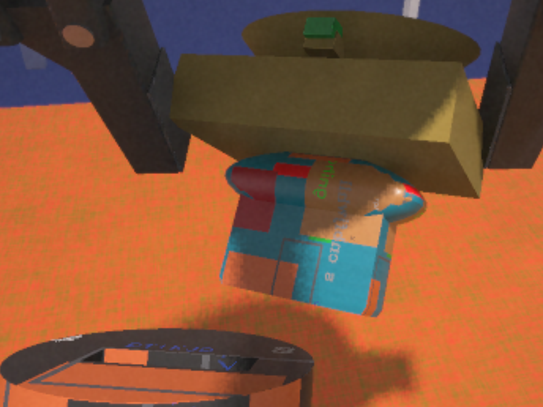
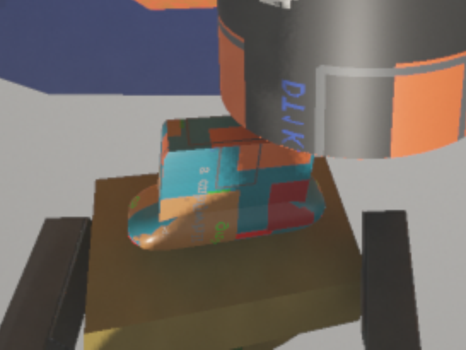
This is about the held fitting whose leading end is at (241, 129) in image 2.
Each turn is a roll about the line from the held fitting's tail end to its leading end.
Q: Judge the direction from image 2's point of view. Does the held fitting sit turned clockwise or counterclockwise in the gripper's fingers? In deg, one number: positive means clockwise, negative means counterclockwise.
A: -20
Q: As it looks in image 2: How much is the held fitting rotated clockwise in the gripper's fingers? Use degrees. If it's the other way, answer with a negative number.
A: -20
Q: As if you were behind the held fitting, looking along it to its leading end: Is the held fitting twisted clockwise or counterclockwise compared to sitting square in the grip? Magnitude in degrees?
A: Clockwise, 20°
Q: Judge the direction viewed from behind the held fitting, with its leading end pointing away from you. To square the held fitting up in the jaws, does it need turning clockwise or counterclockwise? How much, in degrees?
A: Counterclockwise, 20°
